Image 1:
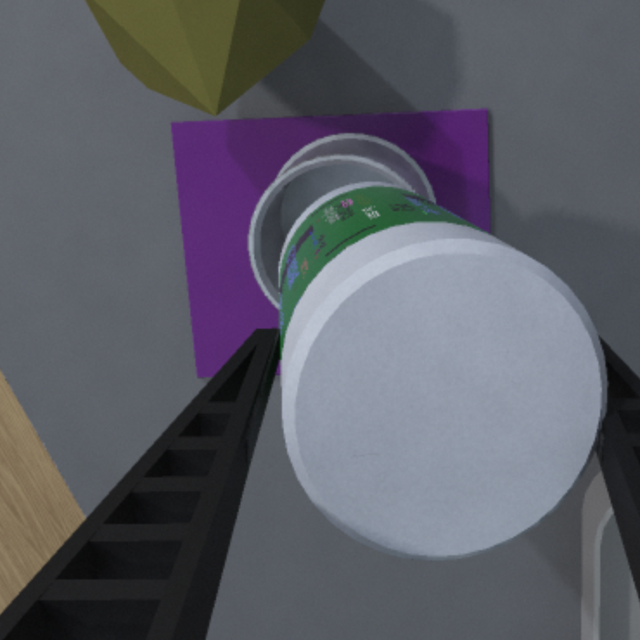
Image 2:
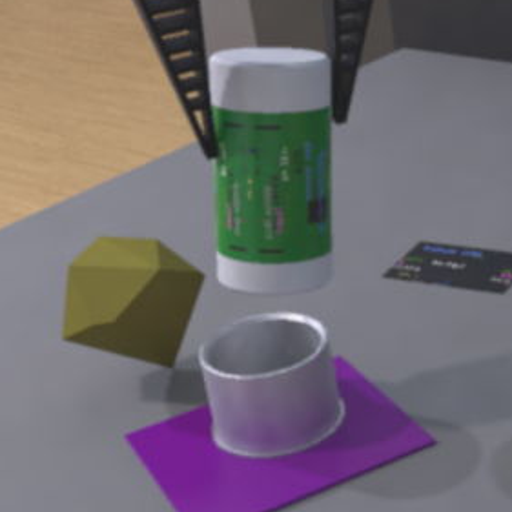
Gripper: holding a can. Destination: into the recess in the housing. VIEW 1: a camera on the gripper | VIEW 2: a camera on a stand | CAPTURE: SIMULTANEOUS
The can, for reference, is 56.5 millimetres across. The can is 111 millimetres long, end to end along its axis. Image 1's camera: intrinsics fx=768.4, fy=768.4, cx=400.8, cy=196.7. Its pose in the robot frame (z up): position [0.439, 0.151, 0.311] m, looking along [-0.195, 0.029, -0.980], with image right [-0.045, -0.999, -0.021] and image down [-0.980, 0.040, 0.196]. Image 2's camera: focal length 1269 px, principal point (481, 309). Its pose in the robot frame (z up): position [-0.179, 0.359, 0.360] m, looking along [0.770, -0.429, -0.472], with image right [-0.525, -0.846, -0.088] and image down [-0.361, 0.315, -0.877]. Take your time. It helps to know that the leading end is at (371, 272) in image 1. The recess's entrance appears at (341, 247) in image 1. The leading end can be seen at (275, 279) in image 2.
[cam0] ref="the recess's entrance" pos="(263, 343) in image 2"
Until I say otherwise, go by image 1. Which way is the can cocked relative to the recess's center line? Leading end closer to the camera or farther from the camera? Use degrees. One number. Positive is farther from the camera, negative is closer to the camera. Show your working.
Leading end at (371, 272)
50 mm back along its center line: (396, 313)
If it were straight, that would be at (358, 331)
The difference has a component of 25.9 px closer to the camera
At about 3.87 px/mm, that's 25.9 / 3.87 = 6.7 mm
Its tail end leans asin(6.7 / 50) = 8° that way, so its leading end points farther from the camera
Answer: 8
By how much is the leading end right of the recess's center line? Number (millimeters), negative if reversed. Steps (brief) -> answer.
Leading end at (371, 272), recess at (341, 247)
Gap along the axis ≈ 32.2 mm
Pushed straight in, it lands at (376, 245)
Its miss has a component of 33.3 px right
Scale that way ≈ 2.85 px/mm
Offset = 33.3 / 2.85 = 11.7 mm
Answer: 11.7
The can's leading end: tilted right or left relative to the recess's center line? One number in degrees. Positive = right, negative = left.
-9
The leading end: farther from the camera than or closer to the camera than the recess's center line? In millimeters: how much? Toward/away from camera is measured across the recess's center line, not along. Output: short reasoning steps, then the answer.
Image 1: leading end at (371, 272), recess at (341, 247)
Image 2: leading end at (275, 279), recess at (263, 343)
Let g be the gap along the axis, d the offset away from image 1's camera, and s the offset to the right in image 1
s ≈ 11.7 mm
In image 1 it looks 4.1 mm out along the axis: 0.28 g + 0.96 d - 0.07 s = 4.1
In image 2 it looks 30.3 mm out along the axis: 0.88 g - 0.47 d - 0.01 s = 30.3
Solving: g = 32.3 mm, d = -4.3 mm
Answer: closer, 4.3 mm
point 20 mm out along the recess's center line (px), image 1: (335, 263)
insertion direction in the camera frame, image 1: [0.02, -0.20, 0.98]
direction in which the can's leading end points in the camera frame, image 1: [-0.16, -0.11, 0.98]
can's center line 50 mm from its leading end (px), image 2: (273, 181)
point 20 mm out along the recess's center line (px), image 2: (257, 308)
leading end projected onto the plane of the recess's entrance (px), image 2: (286, 335)
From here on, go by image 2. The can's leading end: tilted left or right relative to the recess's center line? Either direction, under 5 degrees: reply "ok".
left
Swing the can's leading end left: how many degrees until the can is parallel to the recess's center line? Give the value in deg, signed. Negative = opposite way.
-9
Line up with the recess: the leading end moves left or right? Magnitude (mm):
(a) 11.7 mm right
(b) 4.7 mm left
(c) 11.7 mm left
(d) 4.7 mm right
c
